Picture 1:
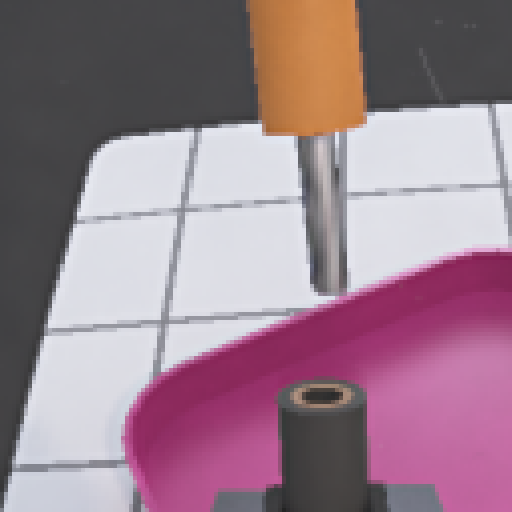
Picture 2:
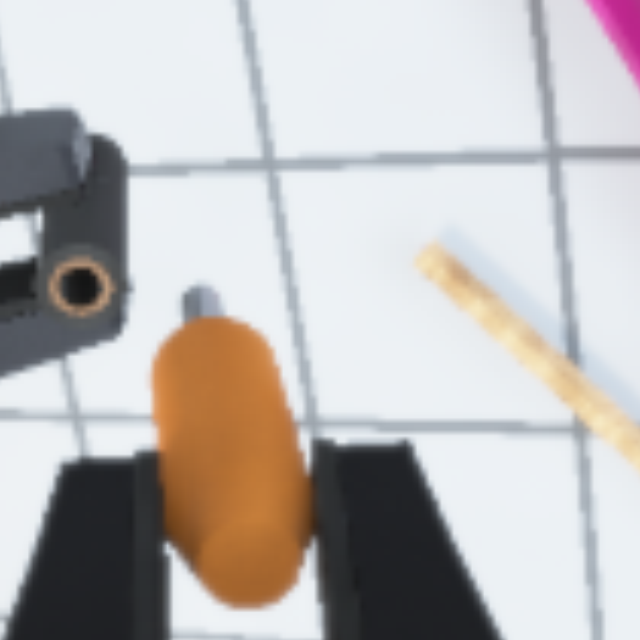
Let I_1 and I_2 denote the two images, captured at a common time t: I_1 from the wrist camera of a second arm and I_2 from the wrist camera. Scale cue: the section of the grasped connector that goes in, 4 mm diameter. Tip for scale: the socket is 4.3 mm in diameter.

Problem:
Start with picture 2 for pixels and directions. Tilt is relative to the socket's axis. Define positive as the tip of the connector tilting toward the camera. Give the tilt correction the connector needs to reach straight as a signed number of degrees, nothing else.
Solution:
4
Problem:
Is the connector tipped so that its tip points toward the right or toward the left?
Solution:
Its tip points toward the left.
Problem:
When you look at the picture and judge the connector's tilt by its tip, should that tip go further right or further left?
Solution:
The tip should go further right.
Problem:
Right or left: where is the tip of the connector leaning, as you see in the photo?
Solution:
left
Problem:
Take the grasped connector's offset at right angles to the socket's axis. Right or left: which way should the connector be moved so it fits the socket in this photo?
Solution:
left
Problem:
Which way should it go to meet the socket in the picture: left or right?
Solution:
Left
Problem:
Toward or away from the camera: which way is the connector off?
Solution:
Toward the camera
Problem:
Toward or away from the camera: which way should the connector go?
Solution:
Away from the camera
